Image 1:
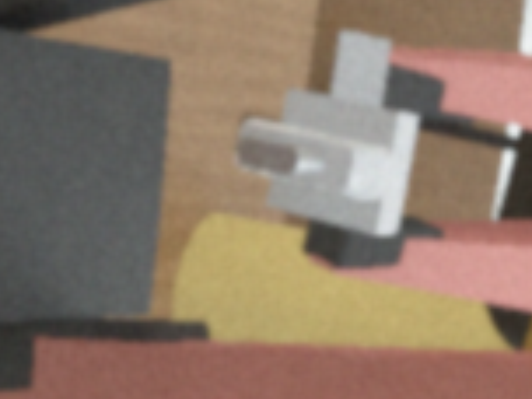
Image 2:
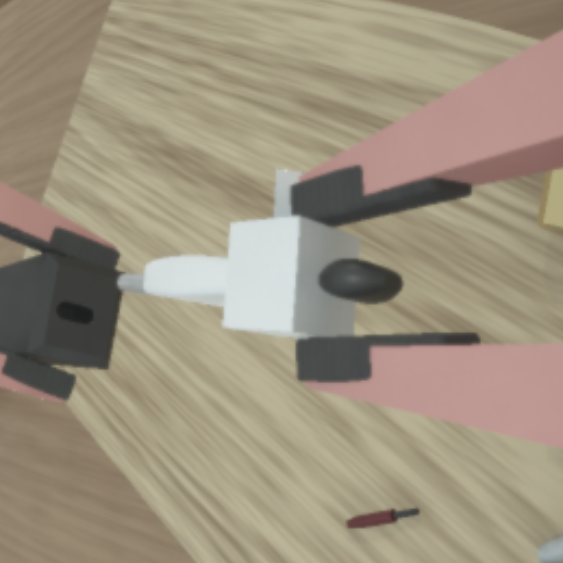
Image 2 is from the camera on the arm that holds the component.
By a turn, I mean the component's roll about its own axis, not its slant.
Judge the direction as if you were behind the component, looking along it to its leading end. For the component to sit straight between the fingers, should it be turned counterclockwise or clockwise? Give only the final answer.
Counterclockwise
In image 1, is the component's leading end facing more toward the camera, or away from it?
Toward
